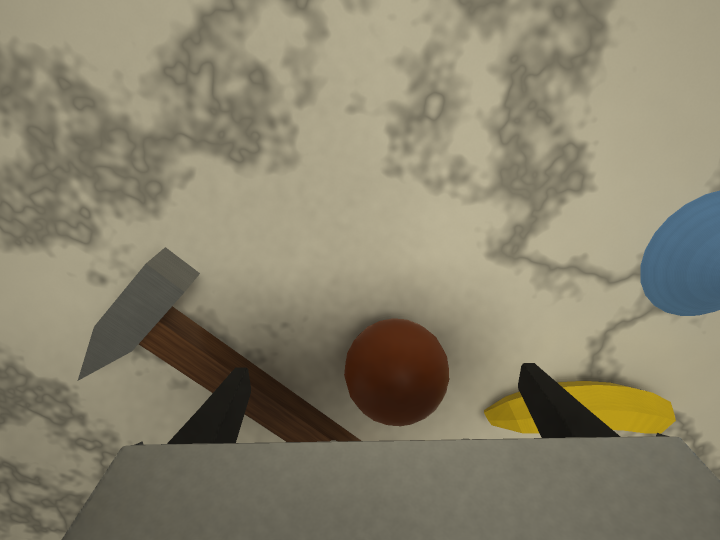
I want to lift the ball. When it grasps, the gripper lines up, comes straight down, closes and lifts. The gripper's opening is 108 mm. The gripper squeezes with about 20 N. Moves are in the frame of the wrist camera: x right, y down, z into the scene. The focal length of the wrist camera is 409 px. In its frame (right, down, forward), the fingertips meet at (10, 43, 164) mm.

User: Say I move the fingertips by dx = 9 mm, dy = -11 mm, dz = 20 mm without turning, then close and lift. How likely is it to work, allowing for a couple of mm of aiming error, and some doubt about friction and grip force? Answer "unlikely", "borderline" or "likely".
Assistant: borderline

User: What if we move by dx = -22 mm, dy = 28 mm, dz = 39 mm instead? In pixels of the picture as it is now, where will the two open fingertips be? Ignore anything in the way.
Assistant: (225, 414) and (444, 411)

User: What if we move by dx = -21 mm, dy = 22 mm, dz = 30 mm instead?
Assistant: (222, 408) and (450, 405)

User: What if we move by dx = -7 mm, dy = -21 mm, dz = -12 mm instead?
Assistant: (223, 331) and (514, 326)

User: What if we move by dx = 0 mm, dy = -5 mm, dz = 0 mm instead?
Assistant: (249, 366) and (519, 362)
